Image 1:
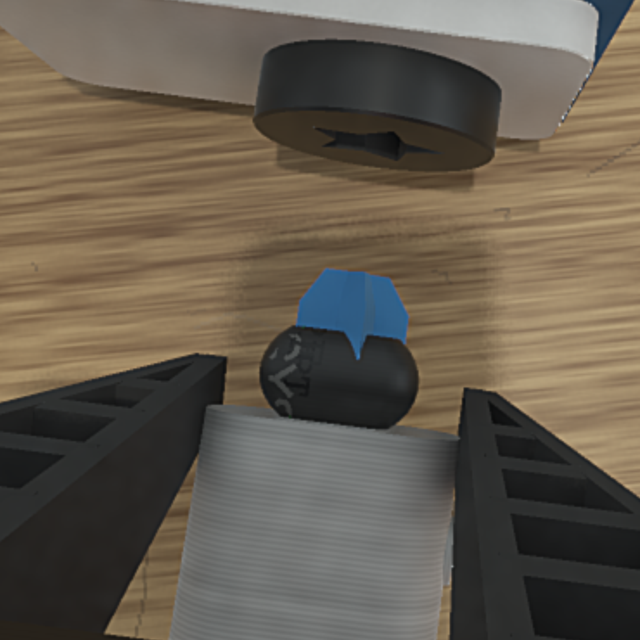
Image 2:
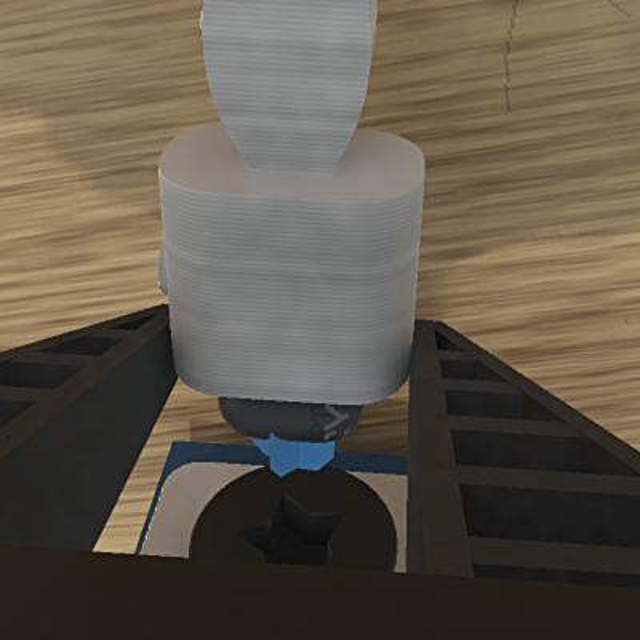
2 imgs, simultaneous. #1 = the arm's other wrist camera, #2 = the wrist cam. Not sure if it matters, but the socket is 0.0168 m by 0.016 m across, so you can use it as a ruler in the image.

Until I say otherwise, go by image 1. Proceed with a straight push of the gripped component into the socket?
Yes. It's lined up and straight, so push it straight in.
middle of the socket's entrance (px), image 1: (373, 144)
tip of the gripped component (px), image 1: (355, 273)
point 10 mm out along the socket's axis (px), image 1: (362, 223)
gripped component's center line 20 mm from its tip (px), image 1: (332, 441)
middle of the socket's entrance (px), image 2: (294, 537)
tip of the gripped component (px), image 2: (294, 455)
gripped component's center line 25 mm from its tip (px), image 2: (294, 306)
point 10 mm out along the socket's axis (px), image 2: (294, 487)
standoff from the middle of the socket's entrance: 16.2 mm
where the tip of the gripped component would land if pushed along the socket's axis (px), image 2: (294, 537)
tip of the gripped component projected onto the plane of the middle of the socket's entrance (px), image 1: (373, 144)
